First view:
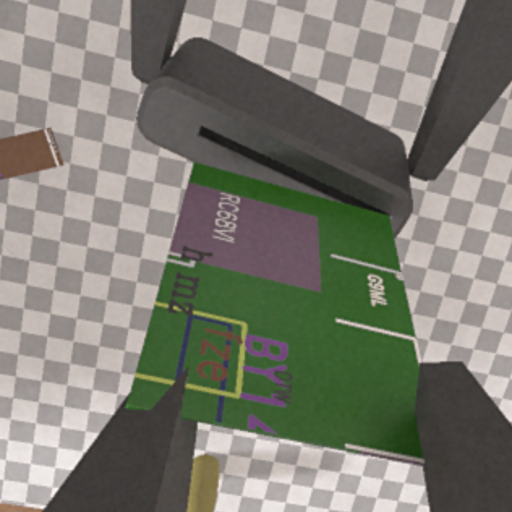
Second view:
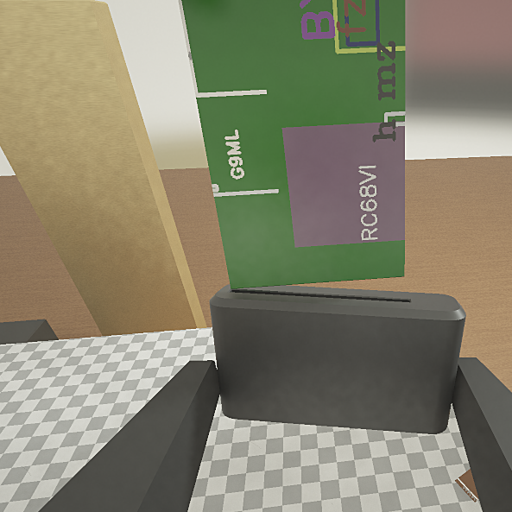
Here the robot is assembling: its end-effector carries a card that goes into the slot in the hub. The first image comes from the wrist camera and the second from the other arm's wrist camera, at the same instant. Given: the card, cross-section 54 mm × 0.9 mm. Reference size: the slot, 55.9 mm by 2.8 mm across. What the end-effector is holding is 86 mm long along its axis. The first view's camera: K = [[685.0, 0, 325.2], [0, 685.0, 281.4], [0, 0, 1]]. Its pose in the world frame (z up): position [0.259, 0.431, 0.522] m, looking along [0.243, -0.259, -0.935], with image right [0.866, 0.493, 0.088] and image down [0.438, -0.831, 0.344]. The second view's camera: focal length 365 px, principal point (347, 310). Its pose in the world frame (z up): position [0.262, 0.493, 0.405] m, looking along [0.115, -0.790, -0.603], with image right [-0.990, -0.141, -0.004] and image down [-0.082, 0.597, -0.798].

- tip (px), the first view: (294, 190)
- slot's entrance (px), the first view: (297, 176)
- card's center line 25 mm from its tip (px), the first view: (293, 240)
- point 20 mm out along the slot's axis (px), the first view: (291, 211)
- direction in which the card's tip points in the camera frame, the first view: [-0.04, -0.58, 0.81]
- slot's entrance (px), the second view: (318, 295)
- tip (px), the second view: (318, 282)
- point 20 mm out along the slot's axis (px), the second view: (319, 229)
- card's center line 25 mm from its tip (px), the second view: (311, 199)
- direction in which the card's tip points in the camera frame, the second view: [0.05, 0.93, 0.37]
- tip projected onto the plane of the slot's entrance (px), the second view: (318, 292)
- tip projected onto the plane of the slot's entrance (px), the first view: (295, 185)
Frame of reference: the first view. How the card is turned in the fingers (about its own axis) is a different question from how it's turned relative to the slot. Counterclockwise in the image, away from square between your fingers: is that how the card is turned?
No
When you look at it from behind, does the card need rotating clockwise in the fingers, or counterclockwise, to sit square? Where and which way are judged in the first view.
counterclockwise
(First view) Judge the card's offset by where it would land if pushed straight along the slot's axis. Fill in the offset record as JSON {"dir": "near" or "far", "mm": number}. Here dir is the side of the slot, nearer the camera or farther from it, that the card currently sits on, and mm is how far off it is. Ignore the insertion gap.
{"dir": "far", "mm": 2.6}
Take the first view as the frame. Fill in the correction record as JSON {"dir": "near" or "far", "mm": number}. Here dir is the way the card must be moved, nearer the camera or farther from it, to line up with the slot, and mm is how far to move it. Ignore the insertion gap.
{"dir": "near", "mm": 2.6}
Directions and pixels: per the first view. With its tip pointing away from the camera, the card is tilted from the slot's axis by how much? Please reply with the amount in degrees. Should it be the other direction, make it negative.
-1.3
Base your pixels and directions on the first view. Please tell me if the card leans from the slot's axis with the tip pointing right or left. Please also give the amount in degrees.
left, 4.9 degrees
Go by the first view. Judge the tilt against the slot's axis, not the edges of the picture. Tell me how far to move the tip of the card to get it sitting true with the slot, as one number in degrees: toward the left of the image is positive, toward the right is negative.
-4.9°
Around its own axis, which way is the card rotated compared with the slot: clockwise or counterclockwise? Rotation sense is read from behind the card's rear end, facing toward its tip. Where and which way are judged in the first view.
counterclockwise
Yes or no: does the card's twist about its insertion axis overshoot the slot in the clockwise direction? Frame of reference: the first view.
No
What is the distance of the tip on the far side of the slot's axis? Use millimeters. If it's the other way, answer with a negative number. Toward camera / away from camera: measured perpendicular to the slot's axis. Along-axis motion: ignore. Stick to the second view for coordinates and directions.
+2.6
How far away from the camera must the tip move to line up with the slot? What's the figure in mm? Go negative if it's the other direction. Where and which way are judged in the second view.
-2.6
